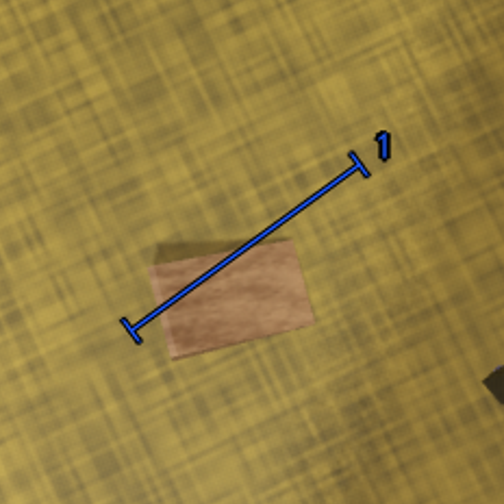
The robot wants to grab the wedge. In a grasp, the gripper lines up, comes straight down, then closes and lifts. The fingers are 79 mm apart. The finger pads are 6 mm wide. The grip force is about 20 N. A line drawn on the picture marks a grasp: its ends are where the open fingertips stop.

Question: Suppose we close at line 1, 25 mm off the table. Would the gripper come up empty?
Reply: Yes
